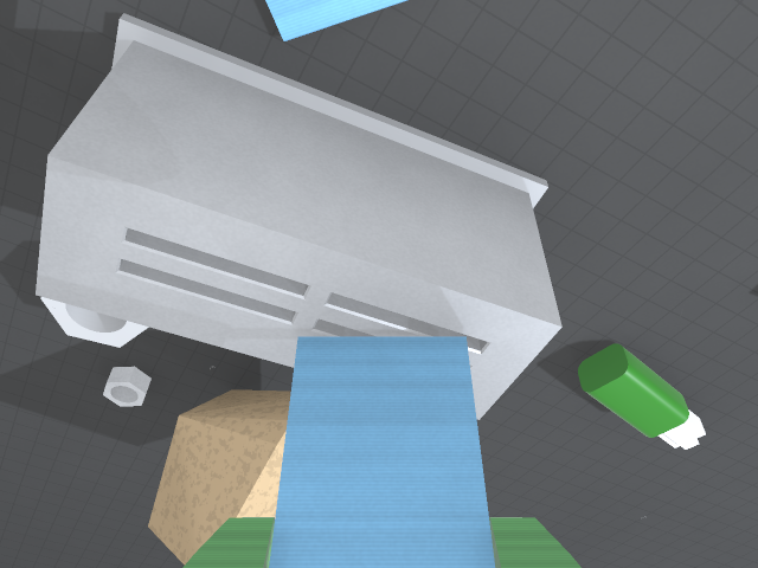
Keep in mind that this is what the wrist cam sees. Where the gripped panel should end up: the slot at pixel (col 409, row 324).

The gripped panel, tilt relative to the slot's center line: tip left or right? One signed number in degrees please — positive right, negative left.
-1.3
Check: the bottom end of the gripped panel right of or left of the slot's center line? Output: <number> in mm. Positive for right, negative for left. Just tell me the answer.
-5
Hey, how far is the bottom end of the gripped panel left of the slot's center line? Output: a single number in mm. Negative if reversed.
5
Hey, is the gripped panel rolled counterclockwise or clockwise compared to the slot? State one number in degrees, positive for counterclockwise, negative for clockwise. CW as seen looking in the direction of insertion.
22.9
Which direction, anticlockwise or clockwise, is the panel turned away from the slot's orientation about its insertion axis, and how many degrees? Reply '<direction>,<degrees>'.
anticlockwise,22.9
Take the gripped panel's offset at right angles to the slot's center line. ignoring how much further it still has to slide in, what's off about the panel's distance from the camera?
it's too far
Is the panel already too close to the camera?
No
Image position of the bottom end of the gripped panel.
(382, 340)
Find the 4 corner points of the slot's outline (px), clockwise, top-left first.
(332, 294), (487, 343), (480, 352), (326, 304)
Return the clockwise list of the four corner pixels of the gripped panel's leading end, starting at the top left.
(298, 335), (466, 335), (465, 344), (299, 344)
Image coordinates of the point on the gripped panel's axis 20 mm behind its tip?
(382, 423)
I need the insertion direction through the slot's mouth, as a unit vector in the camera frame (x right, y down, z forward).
[0.02, -0.68, 0.74]
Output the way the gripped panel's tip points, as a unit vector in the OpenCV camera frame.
[0.00, -0.68, 0.73]
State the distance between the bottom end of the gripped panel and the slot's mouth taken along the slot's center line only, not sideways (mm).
2
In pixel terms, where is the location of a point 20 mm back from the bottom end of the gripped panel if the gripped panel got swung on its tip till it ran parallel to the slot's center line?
(379, 423)
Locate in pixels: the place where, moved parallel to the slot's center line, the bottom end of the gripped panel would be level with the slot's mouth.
(382, 334)
